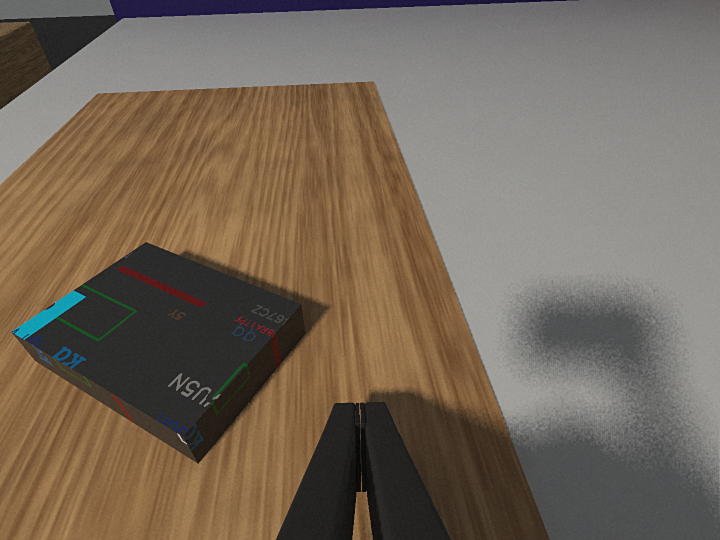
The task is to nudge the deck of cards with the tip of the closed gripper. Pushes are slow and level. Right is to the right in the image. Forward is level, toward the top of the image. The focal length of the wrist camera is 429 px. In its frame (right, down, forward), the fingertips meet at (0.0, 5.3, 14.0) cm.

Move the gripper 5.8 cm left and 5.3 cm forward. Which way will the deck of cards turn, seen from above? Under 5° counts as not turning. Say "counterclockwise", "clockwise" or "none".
counterclockwise
